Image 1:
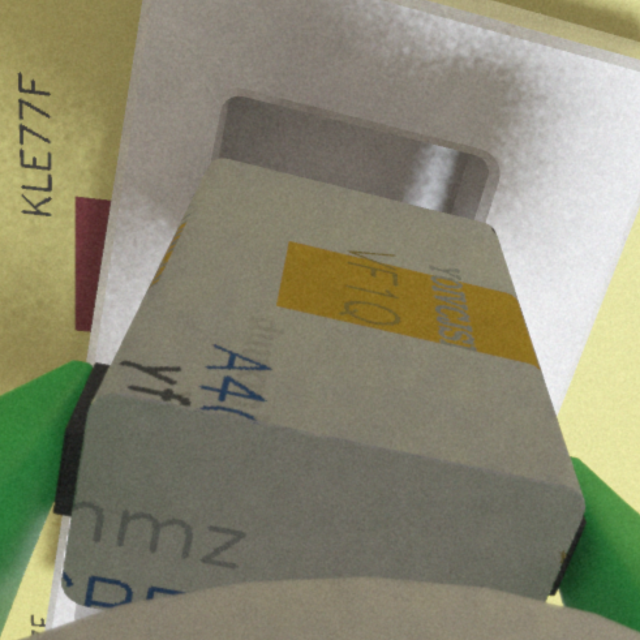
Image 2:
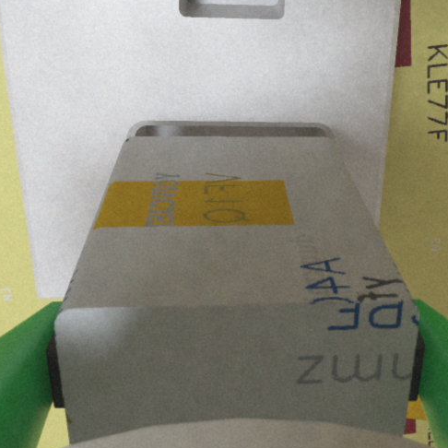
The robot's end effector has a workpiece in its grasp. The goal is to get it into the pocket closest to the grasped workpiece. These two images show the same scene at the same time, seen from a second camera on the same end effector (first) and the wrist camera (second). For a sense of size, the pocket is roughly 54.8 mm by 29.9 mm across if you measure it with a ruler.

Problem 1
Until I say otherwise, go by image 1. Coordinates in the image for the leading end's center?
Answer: [340, 262]
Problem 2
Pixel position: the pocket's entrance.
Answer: [344, 199]
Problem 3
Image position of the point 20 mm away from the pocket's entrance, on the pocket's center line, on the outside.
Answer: [344, 235]
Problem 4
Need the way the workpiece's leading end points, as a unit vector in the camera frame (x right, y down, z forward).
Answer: [-0.04, -0.43, 0.90]
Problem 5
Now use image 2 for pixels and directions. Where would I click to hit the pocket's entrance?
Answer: [232, 178]
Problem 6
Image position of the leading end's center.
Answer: [231, 189]
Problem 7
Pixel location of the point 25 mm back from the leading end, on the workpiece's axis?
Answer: [233, 231]
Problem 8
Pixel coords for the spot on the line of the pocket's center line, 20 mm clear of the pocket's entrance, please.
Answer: [232, 205]
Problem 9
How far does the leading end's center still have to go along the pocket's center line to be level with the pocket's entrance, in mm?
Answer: 21 mm
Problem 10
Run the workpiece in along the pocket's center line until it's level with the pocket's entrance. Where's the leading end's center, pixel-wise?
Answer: [231, 161]
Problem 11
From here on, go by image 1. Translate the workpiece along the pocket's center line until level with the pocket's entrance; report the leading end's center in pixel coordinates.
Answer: [340, 222]
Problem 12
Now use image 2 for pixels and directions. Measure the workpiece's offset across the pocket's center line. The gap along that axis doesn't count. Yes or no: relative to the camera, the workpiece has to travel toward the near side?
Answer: No
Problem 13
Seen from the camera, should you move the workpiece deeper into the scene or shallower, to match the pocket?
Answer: Deeper
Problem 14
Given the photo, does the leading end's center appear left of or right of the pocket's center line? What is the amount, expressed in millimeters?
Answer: 0 mm
